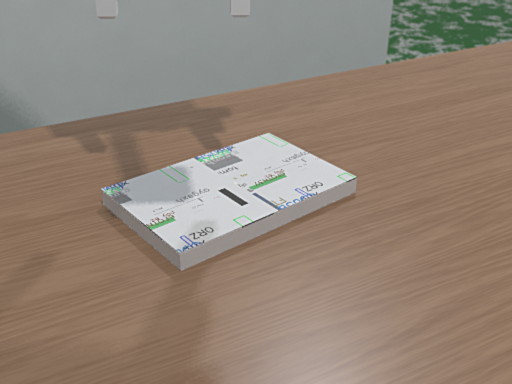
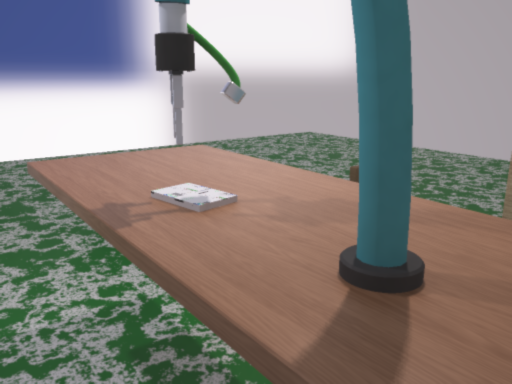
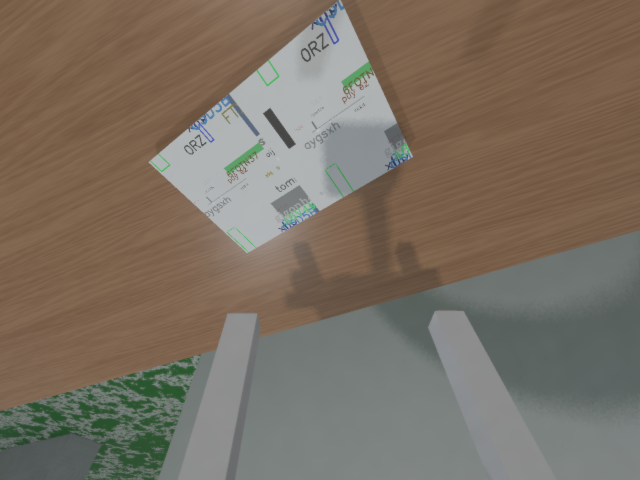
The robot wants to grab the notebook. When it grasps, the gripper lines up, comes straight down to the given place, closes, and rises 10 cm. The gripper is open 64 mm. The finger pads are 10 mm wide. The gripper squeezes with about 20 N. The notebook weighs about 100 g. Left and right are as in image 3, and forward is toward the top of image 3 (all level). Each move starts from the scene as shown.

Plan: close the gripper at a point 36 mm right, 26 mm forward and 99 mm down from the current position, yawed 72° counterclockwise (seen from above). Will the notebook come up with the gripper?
No.

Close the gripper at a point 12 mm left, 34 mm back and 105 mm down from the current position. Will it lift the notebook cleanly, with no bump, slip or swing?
No.

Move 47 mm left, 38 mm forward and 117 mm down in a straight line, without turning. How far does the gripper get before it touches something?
About 109 mm

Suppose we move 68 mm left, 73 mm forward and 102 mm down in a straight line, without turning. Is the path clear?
No.
